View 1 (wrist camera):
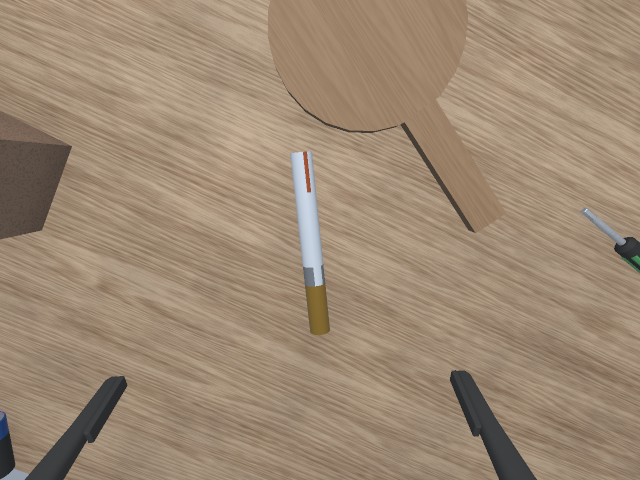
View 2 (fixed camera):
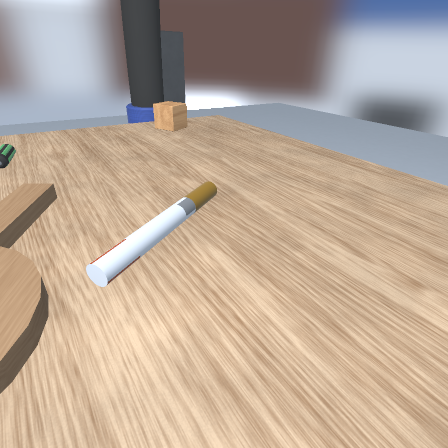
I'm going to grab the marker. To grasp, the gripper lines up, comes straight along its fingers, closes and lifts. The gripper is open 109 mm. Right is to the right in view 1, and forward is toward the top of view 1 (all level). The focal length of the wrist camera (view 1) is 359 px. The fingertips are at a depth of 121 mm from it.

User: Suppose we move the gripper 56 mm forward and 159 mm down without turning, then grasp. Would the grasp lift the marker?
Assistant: Yes.
